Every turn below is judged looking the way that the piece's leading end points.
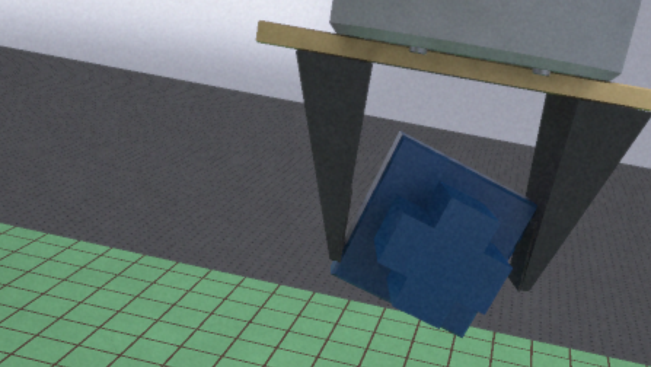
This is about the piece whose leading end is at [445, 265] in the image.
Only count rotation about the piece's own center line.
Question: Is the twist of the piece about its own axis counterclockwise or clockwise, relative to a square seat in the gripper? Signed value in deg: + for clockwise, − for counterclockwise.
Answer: -17
